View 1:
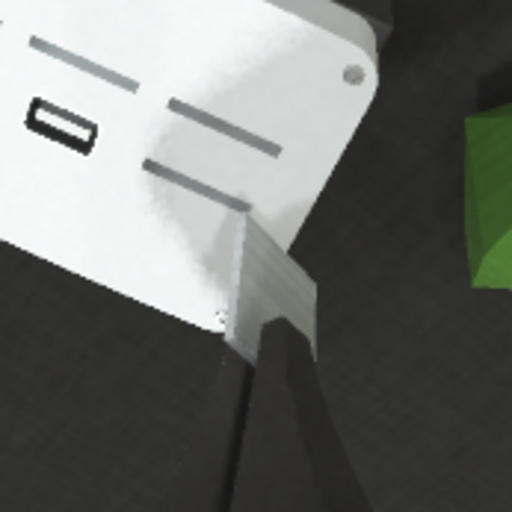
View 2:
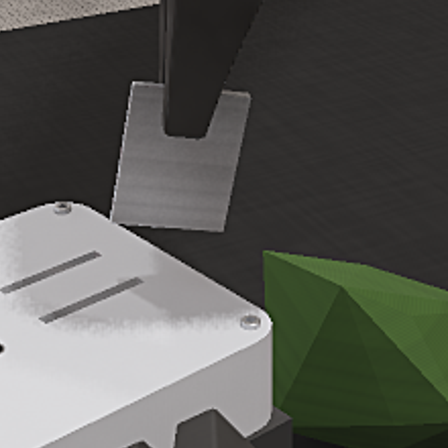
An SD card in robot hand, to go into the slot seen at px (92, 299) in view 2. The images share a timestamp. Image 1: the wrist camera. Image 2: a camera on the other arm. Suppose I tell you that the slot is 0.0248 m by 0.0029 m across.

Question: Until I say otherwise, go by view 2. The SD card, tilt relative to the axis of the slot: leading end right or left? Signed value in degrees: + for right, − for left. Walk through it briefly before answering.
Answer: Leading end at (166, 225)
20 mm back along its center line: (182, 141)
If it were straight, that would be at (163, 139)
The difference has a component of 18.9 px right
At about 4.9 px/mm, that's 18.9 / 4.9 = 3.9 mm
Its tail end leans asin(3.9 / 20) = 11° that way, so its leading end points left
=> -11
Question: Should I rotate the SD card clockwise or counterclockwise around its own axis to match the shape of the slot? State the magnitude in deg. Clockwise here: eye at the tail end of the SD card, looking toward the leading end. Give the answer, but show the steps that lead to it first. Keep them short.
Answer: Across its leading end, its midline runs from (110, 221) to (222, 229)
Matched to the slot, that would run from (121, 237) to (210, 214)
So it's rolled about 31° clockwise
=> 31° counterclockwise
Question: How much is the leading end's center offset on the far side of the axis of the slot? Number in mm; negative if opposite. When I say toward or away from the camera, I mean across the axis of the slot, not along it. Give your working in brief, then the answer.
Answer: View 2: leading end at (166, 225), slot at (92, 299)
View 1: leading end at (278, 250), slot at (196, 186)
Let g be the gap along the axis, d the offset away from view 2's camera, and s the offset to the right in view 2
s ≈ 16.3 mm
In view 2 it looks 14.4 mm out along the axis: 0.86 g + 0.52 d - 0.02 s = 14.4
In view 1 it looks 5.6 mm out along the axis: 0.51 g - 0.69 d + 0.52 s = 5.6
Solving: g = 10.1 mm, d = 11.6 mm
=> +11.6
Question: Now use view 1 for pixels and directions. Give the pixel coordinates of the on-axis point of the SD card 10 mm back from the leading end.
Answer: (276, 286)
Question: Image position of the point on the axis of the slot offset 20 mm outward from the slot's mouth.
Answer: (176, 236)
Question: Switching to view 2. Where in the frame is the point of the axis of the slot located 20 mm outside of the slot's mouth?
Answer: (86, 214)
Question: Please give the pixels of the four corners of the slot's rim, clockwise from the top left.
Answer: (37, 318), (136, 276), (144, 282), (45, 324)
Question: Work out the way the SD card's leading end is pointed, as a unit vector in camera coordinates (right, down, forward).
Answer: [-0.19, 0.85, 0.48]
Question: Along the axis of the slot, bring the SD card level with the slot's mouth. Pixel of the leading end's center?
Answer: (168, 267)
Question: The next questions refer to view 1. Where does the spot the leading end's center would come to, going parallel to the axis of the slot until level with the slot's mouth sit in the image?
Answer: (283, 224)
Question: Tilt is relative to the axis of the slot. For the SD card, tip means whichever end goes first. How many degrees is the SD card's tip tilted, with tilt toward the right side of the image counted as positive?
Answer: -6°
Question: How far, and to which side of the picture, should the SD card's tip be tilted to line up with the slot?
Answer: 6° to the right
